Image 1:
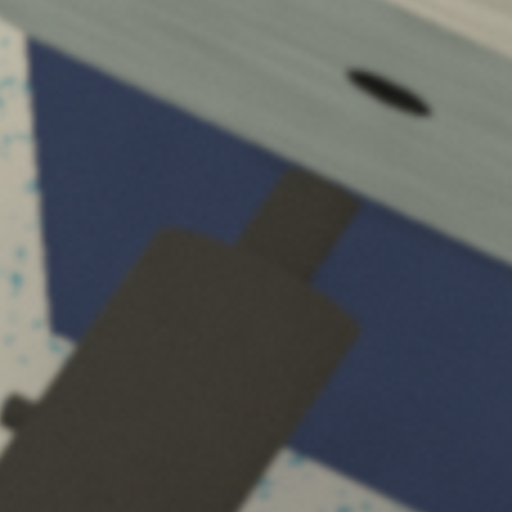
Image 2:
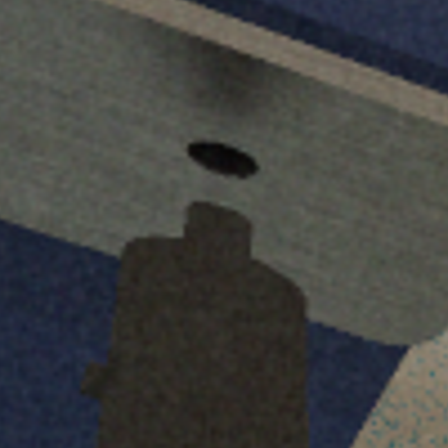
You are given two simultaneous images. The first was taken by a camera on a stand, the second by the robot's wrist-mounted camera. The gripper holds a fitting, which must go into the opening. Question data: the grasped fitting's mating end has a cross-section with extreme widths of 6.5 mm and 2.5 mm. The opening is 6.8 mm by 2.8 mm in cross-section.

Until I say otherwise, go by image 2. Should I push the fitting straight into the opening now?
Yes. It's lined up and straight, so guide it straight in.

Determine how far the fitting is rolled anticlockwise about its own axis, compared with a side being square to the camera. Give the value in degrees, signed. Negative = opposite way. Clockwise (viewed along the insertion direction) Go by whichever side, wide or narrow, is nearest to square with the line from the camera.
-17.6
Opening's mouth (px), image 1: [389, 93]
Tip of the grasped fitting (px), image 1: [324, 186]
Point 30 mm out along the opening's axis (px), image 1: [184, 386]
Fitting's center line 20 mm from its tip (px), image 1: [187, 385]
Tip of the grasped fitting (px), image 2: [219, 216]
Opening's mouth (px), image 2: [222, 159]
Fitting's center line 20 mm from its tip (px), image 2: [211, 350]
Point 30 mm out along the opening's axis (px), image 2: [211, 351]
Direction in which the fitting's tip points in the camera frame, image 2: [0.04, -0.69, 0.72]
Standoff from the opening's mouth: 9.7 mm
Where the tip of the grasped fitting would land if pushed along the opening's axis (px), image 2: [222, 160]
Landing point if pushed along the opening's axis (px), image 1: [389, 93]
